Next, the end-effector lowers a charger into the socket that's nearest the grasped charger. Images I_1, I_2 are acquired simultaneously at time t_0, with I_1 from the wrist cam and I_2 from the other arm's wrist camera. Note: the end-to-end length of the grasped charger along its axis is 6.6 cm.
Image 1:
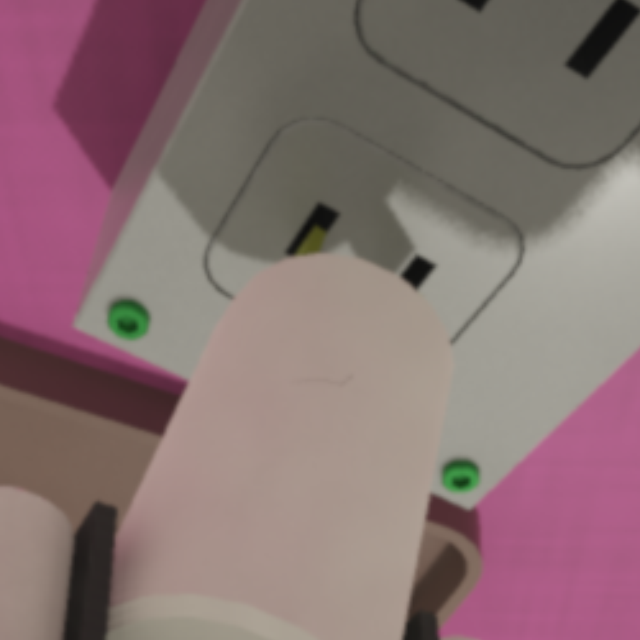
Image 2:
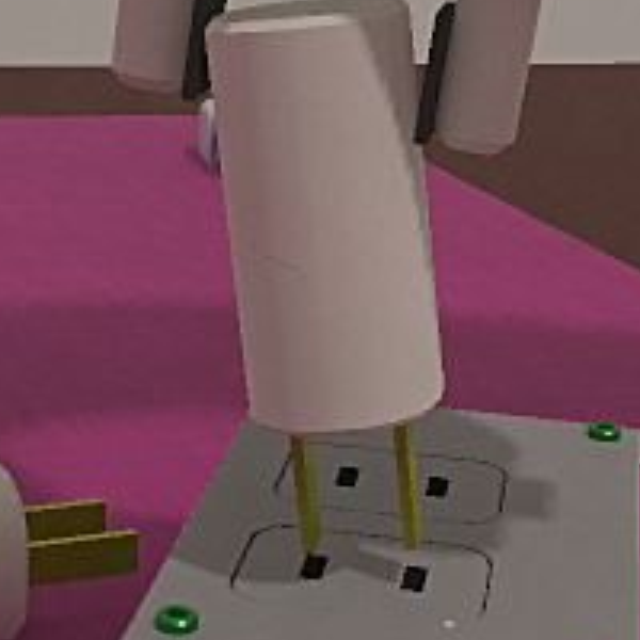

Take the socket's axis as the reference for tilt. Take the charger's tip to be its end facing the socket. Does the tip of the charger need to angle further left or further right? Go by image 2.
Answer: Further left
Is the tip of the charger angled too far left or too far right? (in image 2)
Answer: Too far right
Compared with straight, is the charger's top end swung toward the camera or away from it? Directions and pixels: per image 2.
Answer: The top end is swung away from the camera.
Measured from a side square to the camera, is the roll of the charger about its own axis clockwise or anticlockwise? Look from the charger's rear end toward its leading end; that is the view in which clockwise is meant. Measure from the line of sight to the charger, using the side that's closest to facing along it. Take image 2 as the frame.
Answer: Clockwise
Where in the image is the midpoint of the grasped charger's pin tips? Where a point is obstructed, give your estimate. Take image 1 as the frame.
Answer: [355, 280]
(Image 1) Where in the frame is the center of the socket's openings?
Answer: [360, 259]
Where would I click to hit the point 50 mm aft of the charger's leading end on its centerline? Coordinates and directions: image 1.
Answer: [253, 588]
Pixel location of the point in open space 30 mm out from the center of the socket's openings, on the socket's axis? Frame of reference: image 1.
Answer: [351, 443]
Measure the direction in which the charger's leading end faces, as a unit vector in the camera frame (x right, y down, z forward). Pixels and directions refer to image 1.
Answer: [0.23, -0.68, 0.70]
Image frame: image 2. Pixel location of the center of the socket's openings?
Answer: [363, 572]
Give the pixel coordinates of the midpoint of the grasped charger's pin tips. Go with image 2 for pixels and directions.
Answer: [362, 544]
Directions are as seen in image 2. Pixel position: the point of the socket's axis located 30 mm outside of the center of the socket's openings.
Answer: [382, 344]
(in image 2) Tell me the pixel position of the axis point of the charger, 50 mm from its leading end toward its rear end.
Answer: [321, 143]
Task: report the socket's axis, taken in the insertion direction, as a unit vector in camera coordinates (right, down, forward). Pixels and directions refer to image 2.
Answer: [-0.07, 0.93, 0.35]
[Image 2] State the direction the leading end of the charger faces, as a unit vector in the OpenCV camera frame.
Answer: [0.10, 0.95, 0.30]
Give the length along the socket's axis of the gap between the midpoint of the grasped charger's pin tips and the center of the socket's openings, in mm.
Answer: 4.0 mm
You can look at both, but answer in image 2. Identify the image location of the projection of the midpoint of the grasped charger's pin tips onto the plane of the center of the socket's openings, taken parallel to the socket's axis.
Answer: [360, 573]
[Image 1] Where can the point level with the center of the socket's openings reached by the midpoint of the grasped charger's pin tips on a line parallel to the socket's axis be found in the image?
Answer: [356, 259]
